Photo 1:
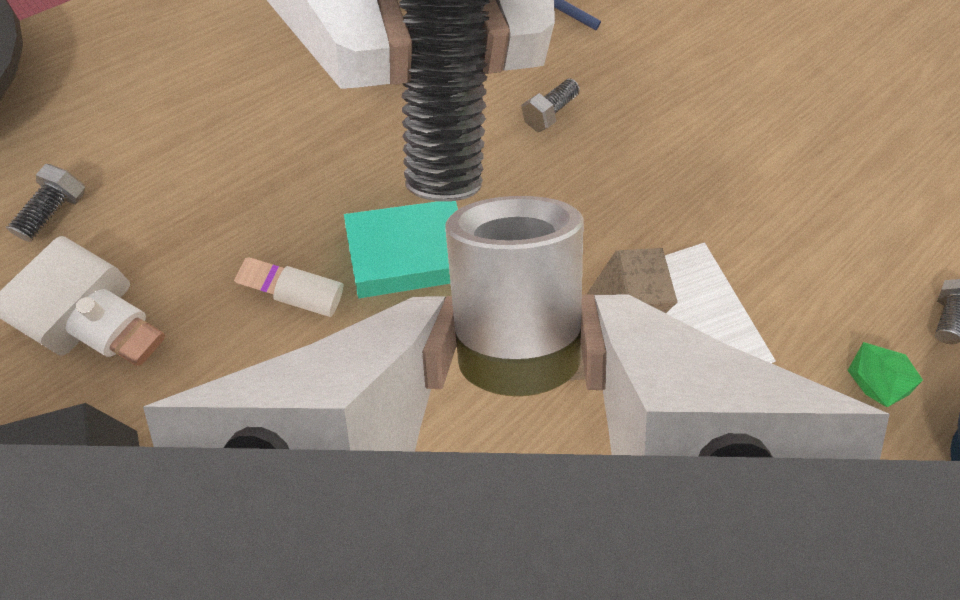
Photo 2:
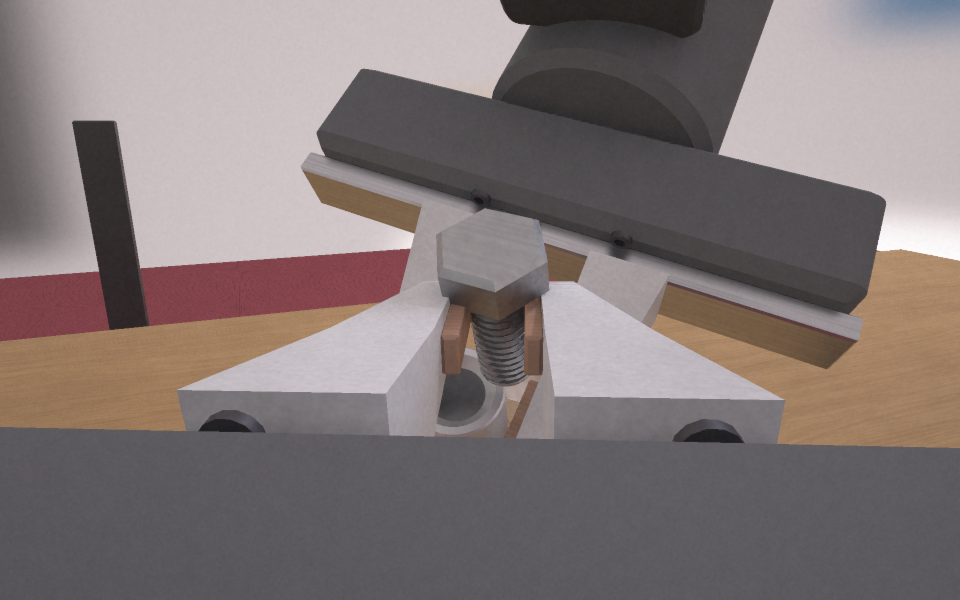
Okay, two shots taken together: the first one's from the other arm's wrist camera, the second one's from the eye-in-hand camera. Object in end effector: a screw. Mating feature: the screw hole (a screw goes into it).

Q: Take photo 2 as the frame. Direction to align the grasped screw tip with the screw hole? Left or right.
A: Left
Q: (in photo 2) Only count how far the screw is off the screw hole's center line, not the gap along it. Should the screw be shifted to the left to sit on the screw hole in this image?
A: Yes
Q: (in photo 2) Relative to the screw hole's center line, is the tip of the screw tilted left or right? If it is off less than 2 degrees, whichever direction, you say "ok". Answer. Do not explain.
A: Right
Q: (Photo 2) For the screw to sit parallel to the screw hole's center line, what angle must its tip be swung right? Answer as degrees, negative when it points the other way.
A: -3
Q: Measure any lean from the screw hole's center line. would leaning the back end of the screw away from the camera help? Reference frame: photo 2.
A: no
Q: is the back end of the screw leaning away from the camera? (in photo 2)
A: yes
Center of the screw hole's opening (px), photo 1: (513, 218)
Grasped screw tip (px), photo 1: (443, 186)
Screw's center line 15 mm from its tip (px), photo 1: (444, 62)
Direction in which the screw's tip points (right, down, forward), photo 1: [-0.04, 0.82, 0.56]
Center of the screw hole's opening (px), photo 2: (455, 389)
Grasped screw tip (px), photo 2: (506, 365)
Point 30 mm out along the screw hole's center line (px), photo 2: (436, 295)
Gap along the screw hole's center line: 6.6 mm
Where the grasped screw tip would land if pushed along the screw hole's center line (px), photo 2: (507, 382)
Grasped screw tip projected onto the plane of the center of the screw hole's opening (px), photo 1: (447, 234)
